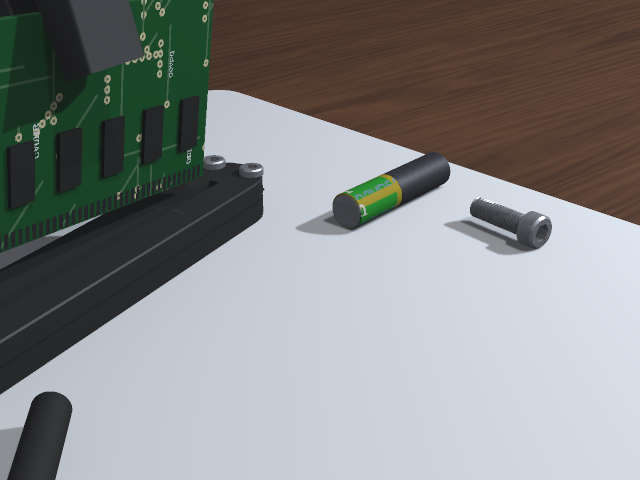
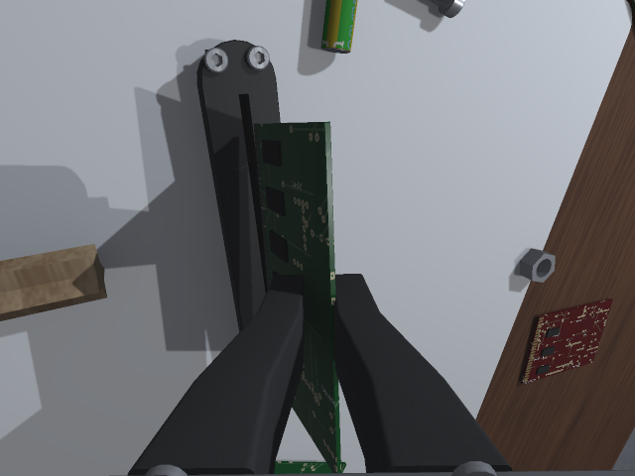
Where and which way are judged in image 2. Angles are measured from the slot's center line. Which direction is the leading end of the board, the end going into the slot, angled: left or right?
left

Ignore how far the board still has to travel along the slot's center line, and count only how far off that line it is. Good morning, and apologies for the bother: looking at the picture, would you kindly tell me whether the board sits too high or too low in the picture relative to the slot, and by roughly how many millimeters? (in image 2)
Too low, by 8 mm

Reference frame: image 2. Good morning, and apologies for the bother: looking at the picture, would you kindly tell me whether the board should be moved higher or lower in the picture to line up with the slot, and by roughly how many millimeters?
Higher, by 8 mm

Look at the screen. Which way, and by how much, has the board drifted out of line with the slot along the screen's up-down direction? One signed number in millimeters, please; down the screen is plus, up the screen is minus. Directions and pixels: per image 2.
+8 mm

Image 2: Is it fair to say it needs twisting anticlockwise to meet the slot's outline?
Yes

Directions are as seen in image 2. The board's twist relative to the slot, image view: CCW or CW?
CW

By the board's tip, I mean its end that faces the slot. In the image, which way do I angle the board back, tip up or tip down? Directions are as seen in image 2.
Tip up

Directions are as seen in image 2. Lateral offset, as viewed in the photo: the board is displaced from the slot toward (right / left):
Left

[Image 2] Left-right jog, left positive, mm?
-1 mm
